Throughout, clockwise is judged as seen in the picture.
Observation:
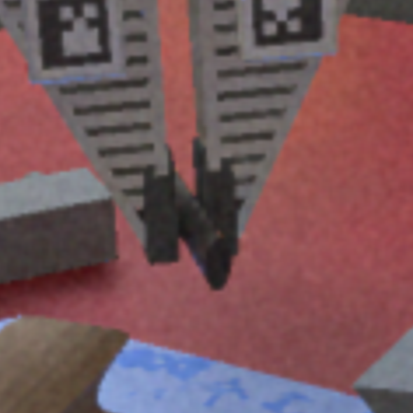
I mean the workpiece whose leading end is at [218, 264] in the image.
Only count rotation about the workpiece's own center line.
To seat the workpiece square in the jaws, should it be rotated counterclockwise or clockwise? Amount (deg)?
counterclockwise, 7°
